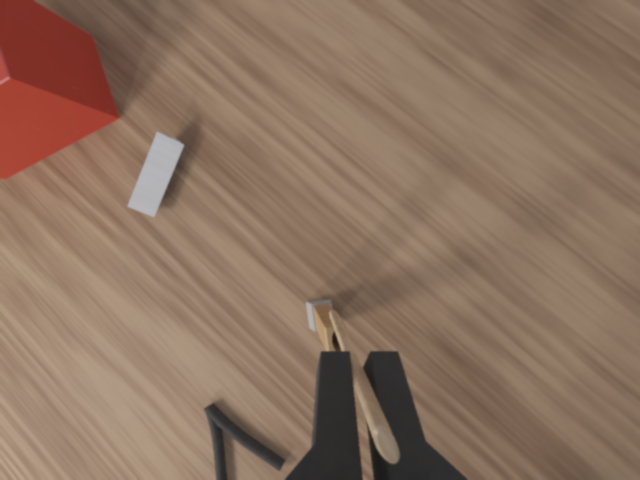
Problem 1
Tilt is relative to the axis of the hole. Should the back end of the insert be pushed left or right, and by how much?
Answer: Right, 3°
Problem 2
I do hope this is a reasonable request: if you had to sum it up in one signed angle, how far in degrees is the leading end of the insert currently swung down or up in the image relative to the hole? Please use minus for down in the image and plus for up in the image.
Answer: +5°
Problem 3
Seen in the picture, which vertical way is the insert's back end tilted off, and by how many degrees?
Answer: Down, 5°
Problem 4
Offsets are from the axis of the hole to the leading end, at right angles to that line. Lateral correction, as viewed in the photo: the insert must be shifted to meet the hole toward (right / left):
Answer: Right
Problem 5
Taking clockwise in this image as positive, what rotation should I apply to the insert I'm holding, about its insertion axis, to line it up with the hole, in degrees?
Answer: +20°
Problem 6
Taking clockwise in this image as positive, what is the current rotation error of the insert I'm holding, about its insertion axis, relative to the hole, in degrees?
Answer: -20°
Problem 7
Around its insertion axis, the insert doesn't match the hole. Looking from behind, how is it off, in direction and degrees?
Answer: Counter-clockwise by 20°
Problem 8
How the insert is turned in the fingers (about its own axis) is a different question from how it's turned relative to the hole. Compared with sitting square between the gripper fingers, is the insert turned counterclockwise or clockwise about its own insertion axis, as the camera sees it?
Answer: Counterclockwise
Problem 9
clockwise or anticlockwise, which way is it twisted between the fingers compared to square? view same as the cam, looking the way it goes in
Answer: anticlockwise
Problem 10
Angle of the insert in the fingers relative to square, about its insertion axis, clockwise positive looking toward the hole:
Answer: -30°
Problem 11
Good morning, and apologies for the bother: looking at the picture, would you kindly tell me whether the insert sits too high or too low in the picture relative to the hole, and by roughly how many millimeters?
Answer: Too high, by 12 mm
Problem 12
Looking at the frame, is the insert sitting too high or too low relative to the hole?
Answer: Too high
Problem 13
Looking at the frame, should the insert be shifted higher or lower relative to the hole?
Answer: Lower
